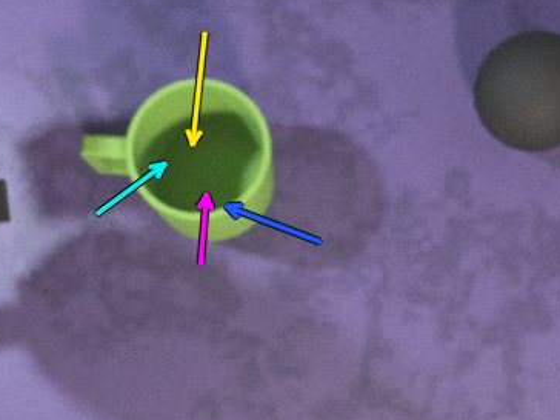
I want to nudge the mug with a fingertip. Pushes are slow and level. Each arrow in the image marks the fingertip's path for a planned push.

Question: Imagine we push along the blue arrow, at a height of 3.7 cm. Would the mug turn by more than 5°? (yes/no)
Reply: yes
